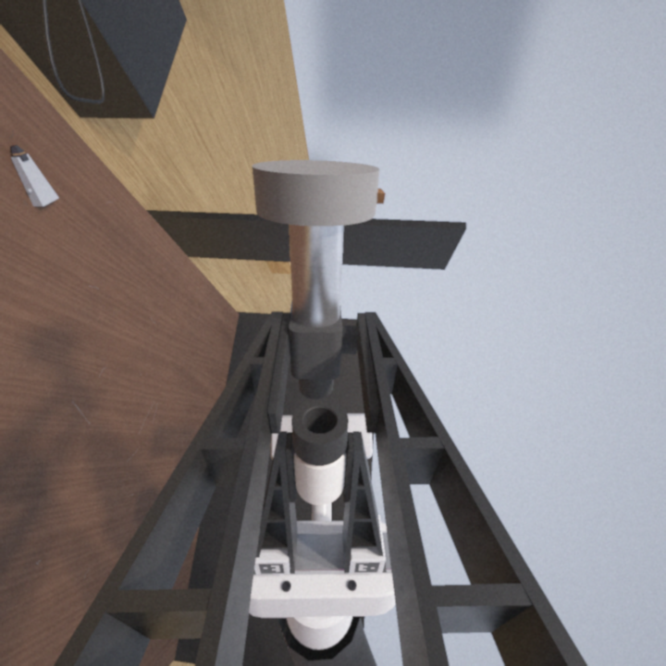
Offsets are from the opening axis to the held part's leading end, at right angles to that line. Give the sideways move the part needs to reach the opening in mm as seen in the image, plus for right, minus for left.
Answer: +1.4 mm
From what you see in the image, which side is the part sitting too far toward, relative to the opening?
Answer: The left
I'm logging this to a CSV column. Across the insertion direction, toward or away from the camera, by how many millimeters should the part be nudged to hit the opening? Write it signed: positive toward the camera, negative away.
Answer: 2.1
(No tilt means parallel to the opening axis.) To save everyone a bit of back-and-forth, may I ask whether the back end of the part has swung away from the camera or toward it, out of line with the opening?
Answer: Away
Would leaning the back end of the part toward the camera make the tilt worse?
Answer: No
